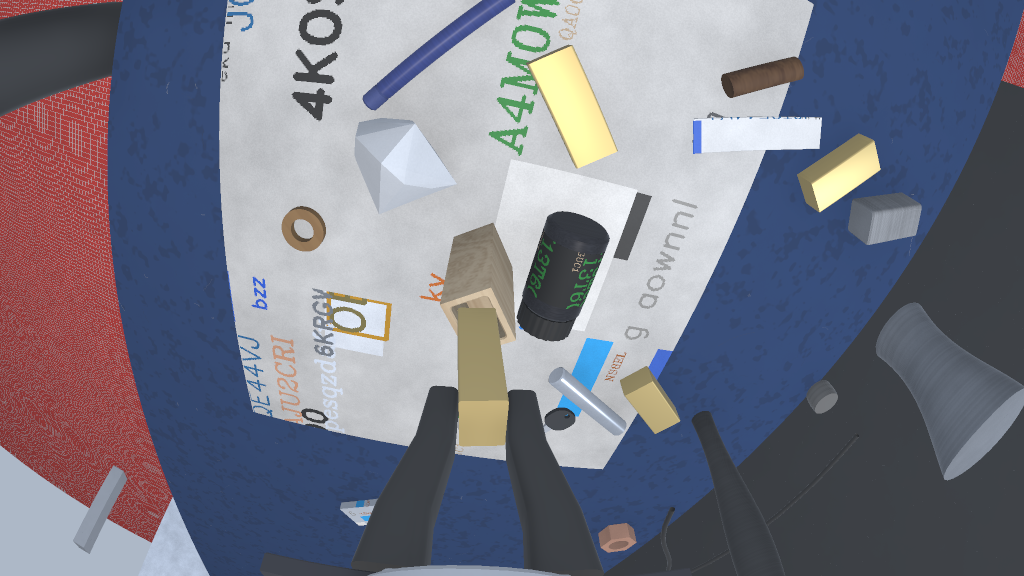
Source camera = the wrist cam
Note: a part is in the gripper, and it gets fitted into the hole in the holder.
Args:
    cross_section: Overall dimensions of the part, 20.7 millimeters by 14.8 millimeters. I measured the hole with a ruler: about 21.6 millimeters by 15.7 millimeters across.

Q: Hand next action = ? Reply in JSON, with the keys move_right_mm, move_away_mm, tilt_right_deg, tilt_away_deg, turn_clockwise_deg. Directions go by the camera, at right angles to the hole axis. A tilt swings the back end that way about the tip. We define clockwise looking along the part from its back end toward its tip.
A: {"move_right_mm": 0.9, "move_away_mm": -1.3, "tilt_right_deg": -4, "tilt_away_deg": 3, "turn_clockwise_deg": -25}

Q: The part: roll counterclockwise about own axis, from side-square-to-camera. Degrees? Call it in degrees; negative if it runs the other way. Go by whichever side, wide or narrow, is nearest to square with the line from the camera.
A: -5
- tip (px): [476, 329]
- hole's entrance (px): [478, 323]
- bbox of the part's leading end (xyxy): [457, 307, 496, 350]
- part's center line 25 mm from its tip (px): [478, 370]
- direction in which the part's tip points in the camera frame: [-0.10, -0.49, 0.86]
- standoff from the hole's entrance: 2.8 mm
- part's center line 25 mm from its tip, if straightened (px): [473, 372]
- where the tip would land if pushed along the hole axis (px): [476, 325]
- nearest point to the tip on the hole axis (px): [478, 327]
